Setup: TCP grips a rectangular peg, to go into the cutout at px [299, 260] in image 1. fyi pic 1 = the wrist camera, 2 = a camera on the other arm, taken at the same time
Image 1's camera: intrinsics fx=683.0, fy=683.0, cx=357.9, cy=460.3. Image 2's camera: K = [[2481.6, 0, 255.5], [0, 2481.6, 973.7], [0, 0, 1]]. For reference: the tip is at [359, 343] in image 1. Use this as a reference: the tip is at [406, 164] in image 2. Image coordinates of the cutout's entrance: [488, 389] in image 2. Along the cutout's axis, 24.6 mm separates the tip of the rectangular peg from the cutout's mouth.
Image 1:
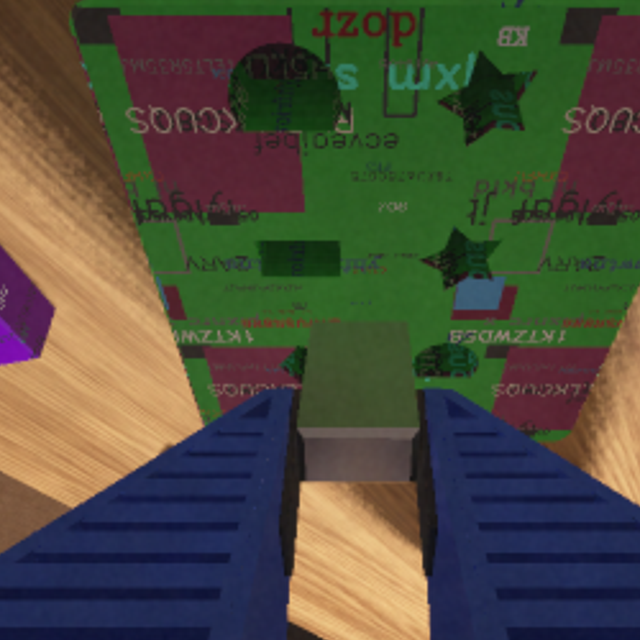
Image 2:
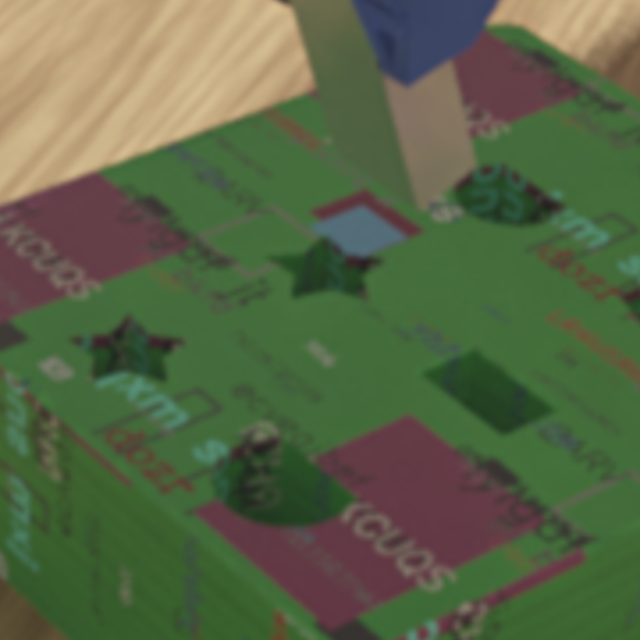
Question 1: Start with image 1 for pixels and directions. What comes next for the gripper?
Tilt the rectangular peg's tail end 21° farther from the camera, pivoting on its tip. Move the rectangular peg 10.2 mm left and 6.5 mm farther from the camera. Then push it straight in.
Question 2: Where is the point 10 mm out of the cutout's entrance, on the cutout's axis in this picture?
[297, 301]
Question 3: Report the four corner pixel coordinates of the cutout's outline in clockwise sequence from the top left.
[256, 242], [339, 242], [340, 278], [262, 278]
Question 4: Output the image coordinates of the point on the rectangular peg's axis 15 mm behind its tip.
[358, 395]
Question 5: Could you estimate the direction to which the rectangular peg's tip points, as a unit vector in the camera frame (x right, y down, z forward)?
[0.01, -0.60, 0.80]
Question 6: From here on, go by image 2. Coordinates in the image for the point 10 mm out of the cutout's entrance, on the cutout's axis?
[498, 312]
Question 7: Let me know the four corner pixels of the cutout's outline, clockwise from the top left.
[419, 370], [474, 346], [558, 408], [503, 434]
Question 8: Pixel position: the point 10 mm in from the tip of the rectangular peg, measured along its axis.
[387, 93]
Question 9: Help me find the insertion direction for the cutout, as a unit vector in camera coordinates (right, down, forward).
[-0.04, 0.66, 0.75]
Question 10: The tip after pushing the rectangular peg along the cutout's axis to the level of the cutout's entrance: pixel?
[388, 361]
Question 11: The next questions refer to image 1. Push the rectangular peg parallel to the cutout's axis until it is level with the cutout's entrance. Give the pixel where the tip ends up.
[359, 233]
